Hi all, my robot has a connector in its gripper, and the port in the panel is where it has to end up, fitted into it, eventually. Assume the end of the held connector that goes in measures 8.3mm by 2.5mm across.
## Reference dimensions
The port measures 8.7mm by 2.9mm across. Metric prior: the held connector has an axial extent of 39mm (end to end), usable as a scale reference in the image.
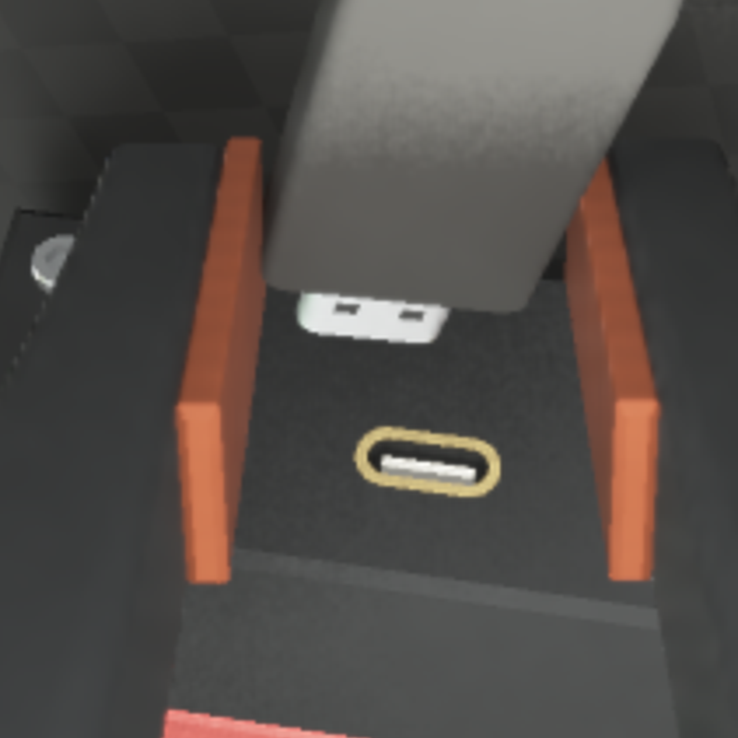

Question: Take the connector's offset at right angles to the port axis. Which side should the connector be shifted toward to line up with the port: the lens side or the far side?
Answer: the far side

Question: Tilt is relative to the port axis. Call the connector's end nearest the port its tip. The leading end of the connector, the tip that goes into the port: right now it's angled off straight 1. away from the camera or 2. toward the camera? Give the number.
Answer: 1

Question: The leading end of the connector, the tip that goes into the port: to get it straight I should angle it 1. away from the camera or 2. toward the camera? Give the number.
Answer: 2

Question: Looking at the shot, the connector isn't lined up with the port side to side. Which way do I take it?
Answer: Right

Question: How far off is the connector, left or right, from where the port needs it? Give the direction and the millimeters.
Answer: 3.6 mm left

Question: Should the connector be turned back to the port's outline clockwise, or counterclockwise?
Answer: clockwise

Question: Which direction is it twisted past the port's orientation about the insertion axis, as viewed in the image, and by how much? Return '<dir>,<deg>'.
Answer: counterclockwise,9

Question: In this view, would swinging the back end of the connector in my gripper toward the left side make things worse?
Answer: No

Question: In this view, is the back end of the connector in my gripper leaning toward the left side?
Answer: No

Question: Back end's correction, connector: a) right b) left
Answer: b
